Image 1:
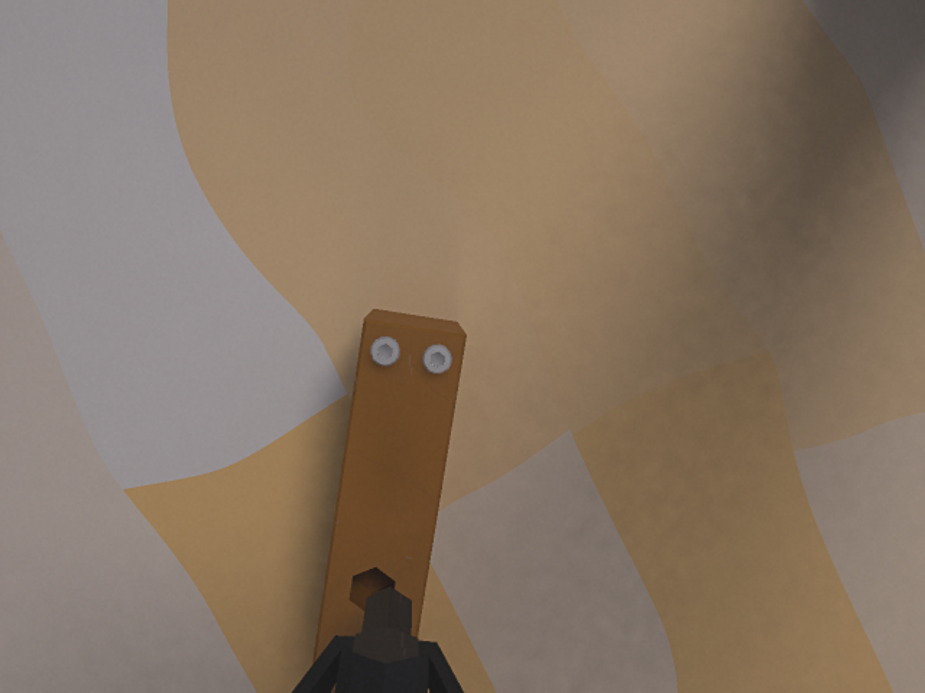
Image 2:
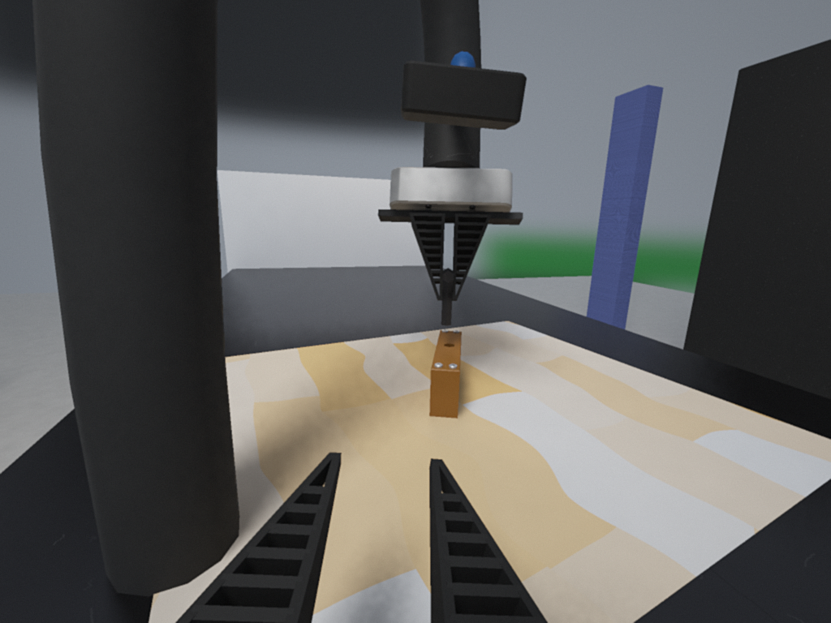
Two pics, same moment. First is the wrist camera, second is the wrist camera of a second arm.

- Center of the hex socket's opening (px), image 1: (372,590)
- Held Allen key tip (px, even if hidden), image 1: (388,610)
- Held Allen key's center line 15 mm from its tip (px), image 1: (384,651)
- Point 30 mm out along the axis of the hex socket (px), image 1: (362,666)
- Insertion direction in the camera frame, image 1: [-0.06, -0.10, 0.99]
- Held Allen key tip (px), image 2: (446,324)
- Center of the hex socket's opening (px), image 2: (449,345)
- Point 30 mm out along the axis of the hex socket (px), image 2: (450,310)
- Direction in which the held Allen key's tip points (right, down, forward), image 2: [-0.02, 0.97, 0.24]
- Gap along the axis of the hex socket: 19.3 mm
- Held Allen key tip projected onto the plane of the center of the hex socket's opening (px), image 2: (445,347)
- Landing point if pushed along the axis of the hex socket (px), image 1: (391,568)

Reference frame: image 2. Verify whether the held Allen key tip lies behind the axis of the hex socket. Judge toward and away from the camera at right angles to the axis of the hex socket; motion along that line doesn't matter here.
No

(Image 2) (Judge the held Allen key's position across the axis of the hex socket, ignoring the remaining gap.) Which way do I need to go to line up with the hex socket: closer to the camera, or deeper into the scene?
Deeper into the scene.

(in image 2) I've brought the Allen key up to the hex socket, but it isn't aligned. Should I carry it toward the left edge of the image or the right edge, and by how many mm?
The right edge, 3.3 mm

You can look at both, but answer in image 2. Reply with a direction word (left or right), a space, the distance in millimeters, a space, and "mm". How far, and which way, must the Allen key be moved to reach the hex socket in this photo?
right 3.3 mm

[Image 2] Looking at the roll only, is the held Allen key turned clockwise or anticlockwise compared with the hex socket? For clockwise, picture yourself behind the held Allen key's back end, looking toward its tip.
Anticlockwise
